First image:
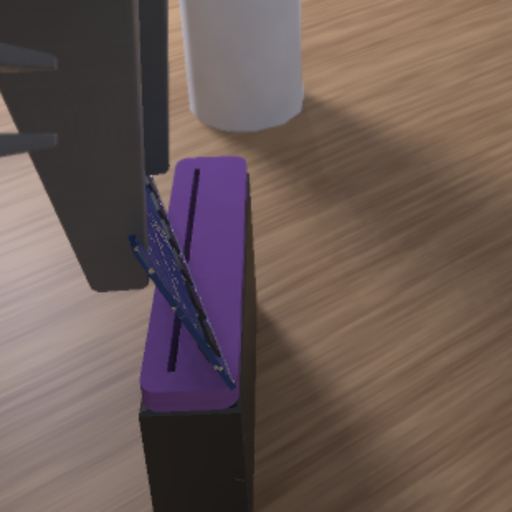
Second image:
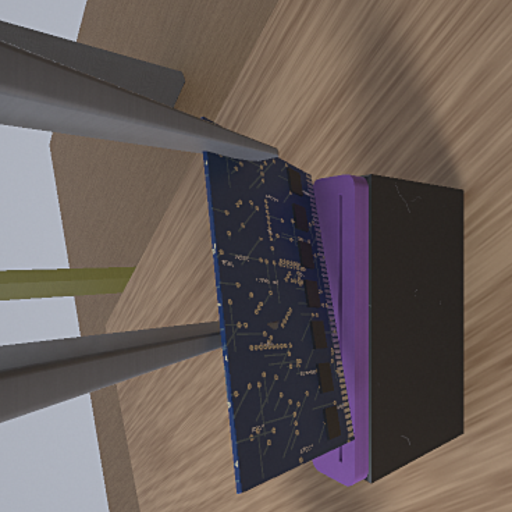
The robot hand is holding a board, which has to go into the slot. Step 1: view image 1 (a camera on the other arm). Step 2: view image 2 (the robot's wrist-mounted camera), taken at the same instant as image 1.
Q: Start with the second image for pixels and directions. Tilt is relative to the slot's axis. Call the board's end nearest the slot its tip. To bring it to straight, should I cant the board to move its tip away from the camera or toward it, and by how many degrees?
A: Tip toward the camera, 20.6°
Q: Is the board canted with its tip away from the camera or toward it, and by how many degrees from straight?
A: Tip away from the camera, 20.6°
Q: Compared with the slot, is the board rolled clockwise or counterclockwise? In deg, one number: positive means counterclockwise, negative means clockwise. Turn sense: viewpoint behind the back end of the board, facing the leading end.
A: +18.0
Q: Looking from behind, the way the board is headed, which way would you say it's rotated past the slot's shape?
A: Counterclockwise.
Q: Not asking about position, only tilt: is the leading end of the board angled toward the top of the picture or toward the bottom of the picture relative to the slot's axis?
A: Down
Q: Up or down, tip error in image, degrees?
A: Down 5.7°
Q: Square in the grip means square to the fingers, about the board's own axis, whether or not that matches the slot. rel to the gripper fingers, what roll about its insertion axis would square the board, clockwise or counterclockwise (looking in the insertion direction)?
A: clockwise
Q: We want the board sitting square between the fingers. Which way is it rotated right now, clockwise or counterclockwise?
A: Right now it's rotated counterclockwise, by 16.4°.
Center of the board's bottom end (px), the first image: [186, 267]
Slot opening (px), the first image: [186, 254]
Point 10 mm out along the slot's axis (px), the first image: [183, 228]
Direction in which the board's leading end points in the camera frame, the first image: [0.34, 0.72, 0.60]
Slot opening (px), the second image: [340, 327]
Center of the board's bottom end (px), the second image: [329, 297]
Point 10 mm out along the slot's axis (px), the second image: [318, 331]
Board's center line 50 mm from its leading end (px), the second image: [231, 286]
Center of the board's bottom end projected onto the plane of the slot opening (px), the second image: [338, 297]
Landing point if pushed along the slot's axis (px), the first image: [187, 277]
